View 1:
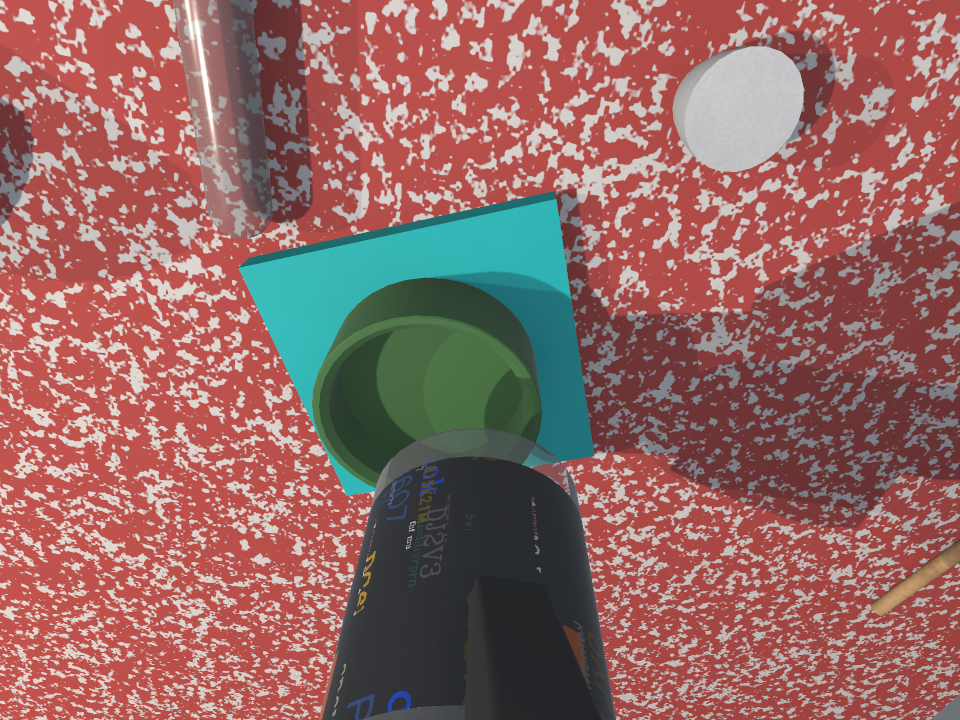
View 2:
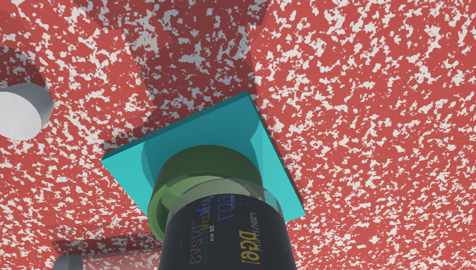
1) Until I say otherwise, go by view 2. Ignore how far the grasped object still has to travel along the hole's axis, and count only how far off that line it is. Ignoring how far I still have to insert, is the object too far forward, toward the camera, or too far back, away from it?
It's too far forward.
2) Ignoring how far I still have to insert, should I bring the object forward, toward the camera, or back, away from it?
I should bring it back.
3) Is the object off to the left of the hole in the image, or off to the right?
It's off to the right.
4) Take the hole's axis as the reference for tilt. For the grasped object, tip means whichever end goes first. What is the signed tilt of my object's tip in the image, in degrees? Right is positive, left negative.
-2°
